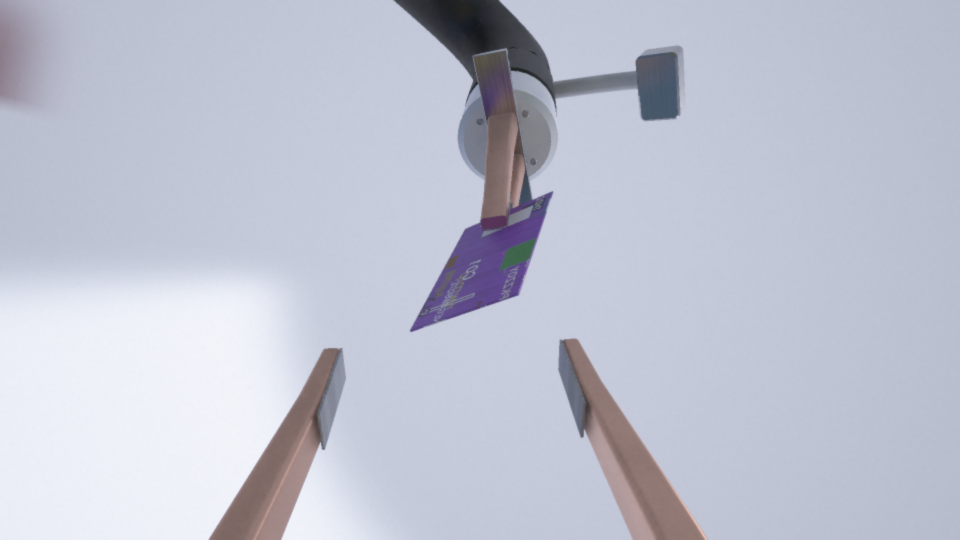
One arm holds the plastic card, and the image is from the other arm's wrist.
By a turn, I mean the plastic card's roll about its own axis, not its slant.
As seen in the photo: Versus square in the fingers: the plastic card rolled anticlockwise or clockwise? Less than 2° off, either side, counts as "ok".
anticlockwise
